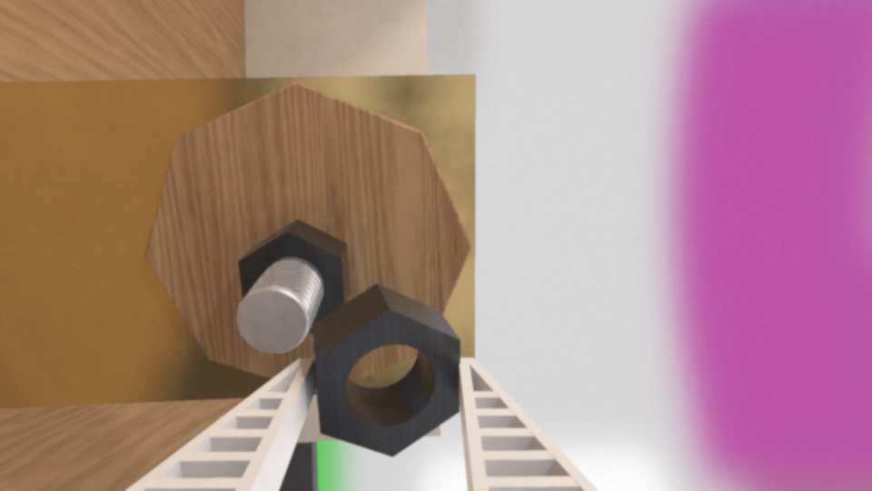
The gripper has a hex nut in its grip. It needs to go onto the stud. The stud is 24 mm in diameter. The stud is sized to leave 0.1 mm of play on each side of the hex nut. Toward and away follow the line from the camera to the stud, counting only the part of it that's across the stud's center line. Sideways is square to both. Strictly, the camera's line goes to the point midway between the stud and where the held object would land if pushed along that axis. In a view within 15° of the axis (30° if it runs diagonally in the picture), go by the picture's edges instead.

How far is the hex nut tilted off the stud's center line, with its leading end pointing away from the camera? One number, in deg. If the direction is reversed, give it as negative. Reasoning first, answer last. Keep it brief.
Leading end at [378, 351]
20 mm back along its center line: [391, 385]
If it were straight, that would be at [375, 386]
The difference has a component of 4.9 px closer to the camera
At about 3.39 px/mm, that's 4.9 / 3.39 = 1.4 mm
Its rear end leans asin(1.4 / 20) = 4° that way, so its leading end points farther from the camera
Answer: 4

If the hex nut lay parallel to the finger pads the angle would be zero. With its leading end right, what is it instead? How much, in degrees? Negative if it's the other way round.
-15

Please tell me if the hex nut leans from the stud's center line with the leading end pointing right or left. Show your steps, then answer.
Leading end at [378, 351]
20 mm back along its center line: [391, 385]
If it were straight, that would be at [375, 386]
The difference has a component of 14.6 px right
At about 3.72 px/mm, that's 14.6 / 3.72 = 3.9 mm
Its rear end leans asin(3.9 / 20) = 11° that way, so its leading end points left
Answer: left

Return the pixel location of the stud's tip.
[272, 322]

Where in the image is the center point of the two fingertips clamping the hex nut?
[386, 373]

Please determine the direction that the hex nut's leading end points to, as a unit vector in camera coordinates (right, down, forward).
[-0.26, -0.27, 0.93]

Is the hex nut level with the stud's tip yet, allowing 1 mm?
no

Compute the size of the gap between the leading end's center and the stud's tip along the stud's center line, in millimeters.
14.8 mm

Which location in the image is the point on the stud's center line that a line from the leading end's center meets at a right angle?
[260, 342]

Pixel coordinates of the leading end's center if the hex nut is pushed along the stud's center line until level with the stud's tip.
[381, 330]

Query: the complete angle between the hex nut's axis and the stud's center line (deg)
12°
